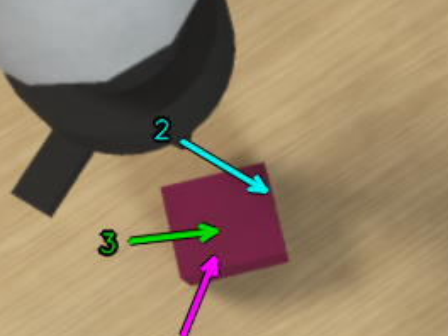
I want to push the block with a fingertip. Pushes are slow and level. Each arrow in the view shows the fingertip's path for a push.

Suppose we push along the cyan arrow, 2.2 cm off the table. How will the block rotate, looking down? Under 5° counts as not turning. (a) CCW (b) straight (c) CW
c
